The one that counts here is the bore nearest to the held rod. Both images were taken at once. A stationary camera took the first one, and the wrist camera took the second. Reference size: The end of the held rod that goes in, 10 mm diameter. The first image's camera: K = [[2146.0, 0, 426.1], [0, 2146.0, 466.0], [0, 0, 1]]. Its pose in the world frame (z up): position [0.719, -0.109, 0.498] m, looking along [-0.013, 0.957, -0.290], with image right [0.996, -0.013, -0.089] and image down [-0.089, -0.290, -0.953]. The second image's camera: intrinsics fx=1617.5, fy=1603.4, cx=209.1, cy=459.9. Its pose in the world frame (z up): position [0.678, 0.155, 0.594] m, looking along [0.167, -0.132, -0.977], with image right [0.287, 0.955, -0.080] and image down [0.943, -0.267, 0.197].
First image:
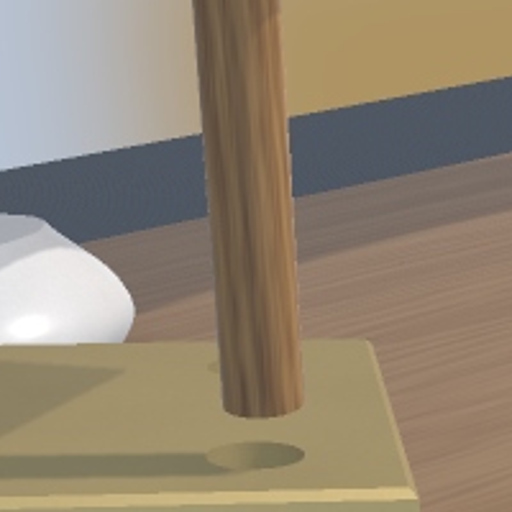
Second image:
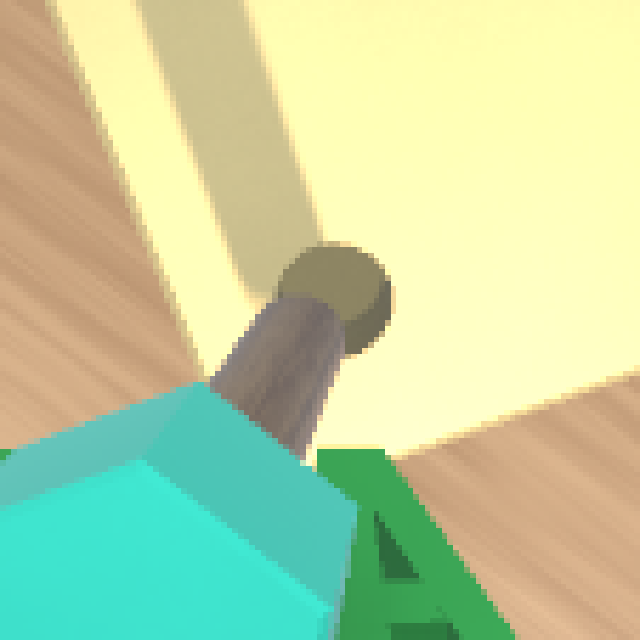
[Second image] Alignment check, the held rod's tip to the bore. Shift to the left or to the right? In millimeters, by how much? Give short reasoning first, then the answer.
Leading end at [297, 342], bore at [334, 301]
Gap along the axis ≈ 7.9 mm
Pushed straight in, it lands at [296, 326]
Its miss has a component of 37.4 px to the left
Scale that way ≈ 9.5 px/mm
Offset = 37.4 / 9.5 = 3.9 mm
=> Right, 3.9 mm

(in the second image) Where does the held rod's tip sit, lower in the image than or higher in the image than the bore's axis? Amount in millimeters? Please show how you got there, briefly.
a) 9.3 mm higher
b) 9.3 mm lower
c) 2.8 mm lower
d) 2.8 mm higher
Leading end at [297, 342], bore at [334, 301]
Gap along the axis ≈ 7.9 mm
Pushed straight in, it lands at [296, 326]
Its miss has a component of 25.5 px toward the bottom of the picture
Scale that way ≈ 9.27 px/mm
Offset = 25.5 / 9.27 = 2.8 mm
=> c

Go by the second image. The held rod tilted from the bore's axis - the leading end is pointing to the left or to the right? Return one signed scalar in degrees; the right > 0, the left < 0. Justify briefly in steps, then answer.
Leading end at [297, 342]
50 mm back along its center line: [220, 482]
If it were straight, that would be at [301, 489]
The difference has a component of 80.8 px to the left
At about 13.98 px/mm, that's 80.8 / 13.98 = 5.8 mm
Its tail end leans asin(5.8 / 50) = 7° that way, so its leading end points to the right
=> 7
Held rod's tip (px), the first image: [263, 403]
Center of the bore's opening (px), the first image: [255, 455]
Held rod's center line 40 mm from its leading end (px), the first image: [241, 79]
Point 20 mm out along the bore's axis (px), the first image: [252, 298]
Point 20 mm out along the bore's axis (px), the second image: [340, 341]
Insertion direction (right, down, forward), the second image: [0.05, -0.28, 0.96]
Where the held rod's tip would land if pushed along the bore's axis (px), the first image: [264, 465]

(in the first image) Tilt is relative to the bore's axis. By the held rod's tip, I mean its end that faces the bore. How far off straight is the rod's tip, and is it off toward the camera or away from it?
6°, away from the camera

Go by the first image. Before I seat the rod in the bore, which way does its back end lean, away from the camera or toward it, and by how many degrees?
Toward the camera, by 6 degrees.
